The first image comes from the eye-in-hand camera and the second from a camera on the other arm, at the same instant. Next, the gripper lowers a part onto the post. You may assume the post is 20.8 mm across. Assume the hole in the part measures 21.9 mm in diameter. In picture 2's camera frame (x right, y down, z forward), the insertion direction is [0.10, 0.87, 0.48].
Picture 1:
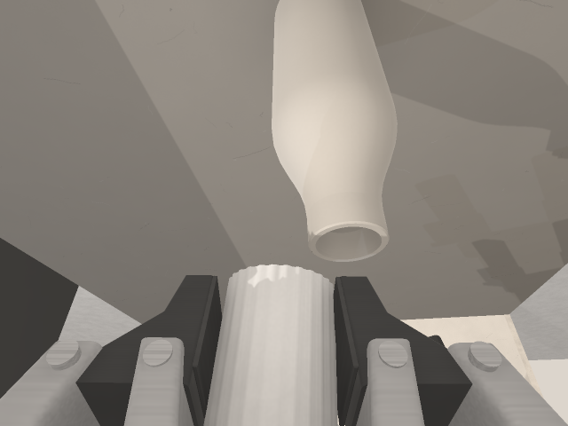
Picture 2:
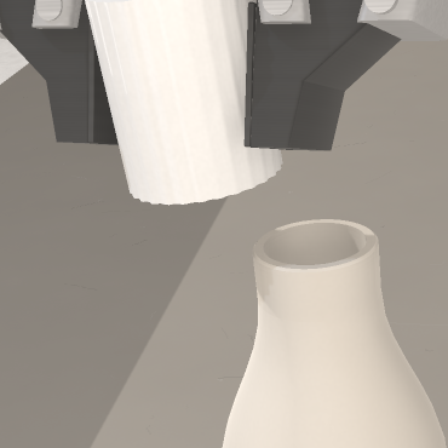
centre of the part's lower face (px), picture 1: (281, 288)
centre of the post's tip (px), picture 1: (348, 244)
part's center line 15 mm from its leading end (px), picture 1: (276, 354)
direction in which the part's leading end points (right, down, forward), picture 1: [0.07, -0.80, 0.59]
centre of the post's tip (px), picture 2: (314, 243)
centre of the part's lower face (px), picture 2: (205, 175)
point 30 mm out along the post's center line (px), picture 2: (299, 61)
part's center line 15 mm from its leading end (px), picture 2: (188, 85)
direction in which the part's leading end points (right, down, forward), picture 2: [0.17, 0.87, 0.46]
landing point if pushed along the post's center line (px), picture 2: (214, 240)
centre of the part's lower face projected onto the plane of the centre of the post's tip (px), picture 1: (281, 246)

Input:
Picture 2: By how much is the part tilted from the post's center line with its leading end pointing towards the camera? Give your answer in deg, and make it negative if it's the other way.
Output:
1

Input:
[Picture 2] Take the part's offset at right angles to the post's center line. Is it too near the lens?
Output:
No

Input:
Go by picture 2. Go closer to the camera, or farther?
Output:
Closer.

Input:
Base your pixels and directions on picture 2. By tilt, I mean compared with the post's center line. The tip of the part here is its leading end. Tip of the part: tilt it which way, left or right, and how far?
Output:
4° to the left

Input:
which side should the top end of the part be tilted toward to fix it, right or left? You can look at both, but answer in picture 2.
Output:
right

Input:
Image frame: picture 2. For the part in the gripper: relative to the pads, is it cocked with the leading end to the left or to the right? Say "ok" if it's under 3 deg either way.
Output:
right
